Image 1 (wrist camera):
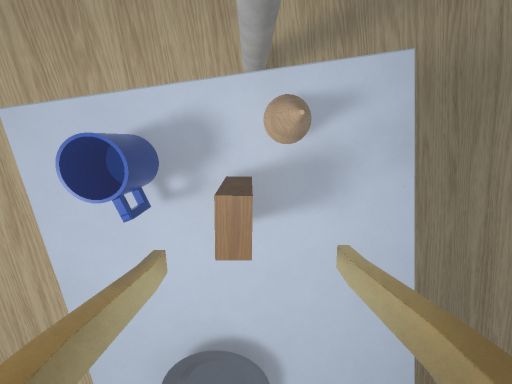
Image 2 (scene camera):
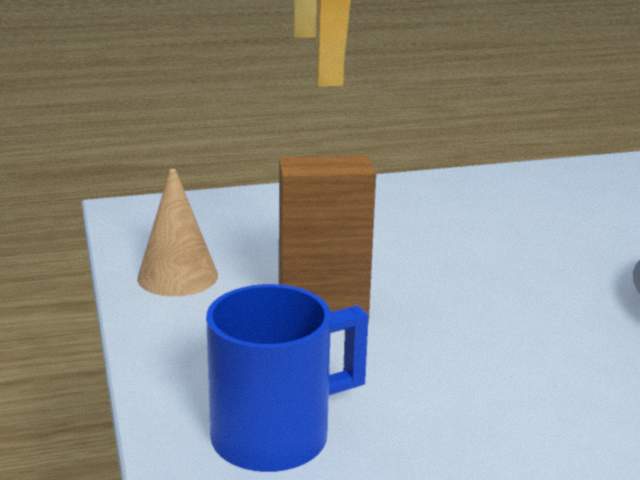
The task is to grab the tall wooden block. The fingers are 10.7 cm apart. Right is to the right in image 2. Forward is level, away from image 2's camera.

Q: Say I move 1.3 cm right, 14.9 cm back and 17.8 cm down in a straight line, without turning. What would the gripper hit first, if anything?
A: The tall wooden block
